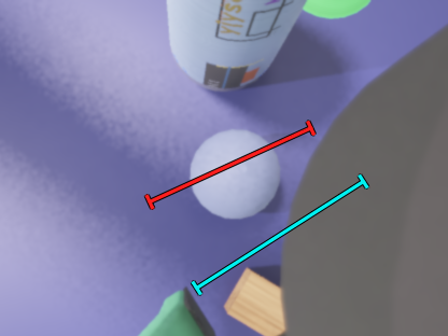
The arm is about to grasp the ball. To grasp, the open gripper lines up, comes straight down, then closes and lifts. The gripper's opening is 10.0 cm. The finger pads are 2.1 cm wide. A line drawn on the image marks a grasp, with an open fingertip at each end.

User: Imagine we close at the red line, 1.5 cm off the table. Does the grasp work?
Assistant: Yes.
